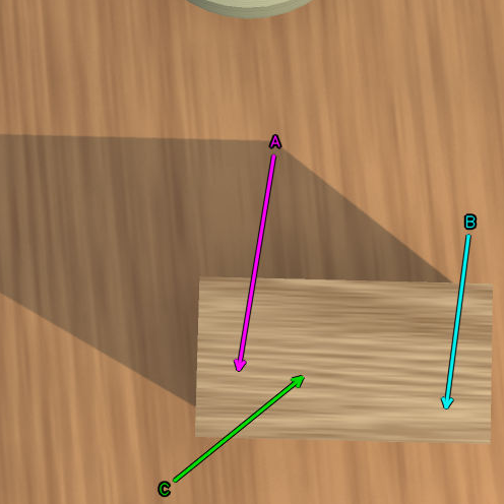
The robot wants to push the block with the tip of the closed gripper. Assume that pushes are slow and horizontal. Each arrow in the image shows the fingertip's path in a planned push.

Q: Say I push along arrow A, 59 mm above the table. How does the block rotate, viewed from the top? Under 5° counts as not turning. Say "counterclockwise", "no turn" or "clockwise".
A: counterclockwise
